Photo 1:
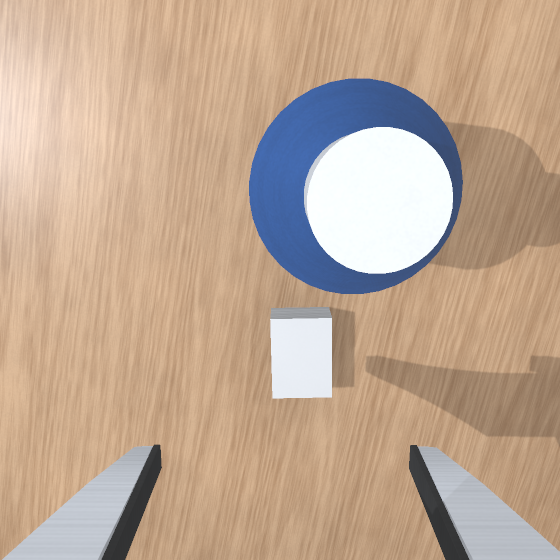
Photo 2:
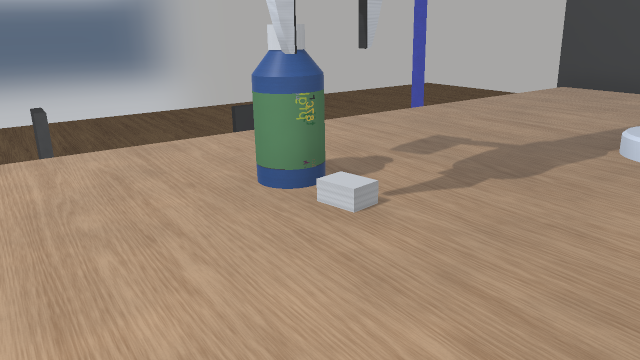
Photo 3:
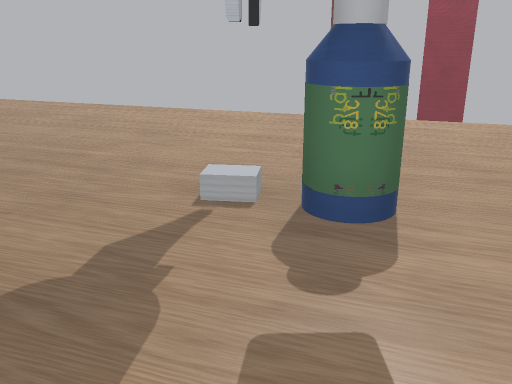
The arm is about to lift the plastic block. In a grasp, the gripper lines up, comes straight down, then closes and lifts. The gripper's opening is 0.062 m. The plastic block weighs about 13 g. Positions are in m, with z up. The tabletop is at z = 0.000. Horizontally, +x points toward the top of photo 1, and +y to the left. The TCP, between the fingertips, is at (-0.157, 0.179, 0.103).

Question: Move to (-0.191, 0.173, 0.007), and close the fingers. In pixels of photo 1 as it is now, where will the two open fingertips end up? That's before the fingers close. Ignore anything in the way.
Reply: (228, 406) and (368, 406)

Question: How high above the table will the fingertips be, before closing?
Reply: 0.007 m

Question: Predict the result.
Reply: The fingers miss it, and close on air.

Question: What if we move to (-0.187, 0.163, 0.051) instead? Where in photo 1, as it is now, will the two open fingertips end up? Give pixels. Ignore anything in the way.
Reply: (243, 451) and (417, 451)

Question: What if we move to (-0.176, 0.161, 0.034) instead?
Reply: (250, 401) and (411, 401)

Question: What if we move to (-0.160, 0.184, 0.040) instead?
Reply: (186, 367) and (355, 367)

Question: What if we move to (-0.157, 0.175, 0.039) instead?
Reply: (211, 361) and (380, 361)

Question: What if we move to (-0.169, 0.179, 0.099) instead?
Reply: (166, 488) and (403, 489)

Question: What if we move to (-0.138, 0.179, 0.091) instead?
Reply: (168, 365) and (402, 365)
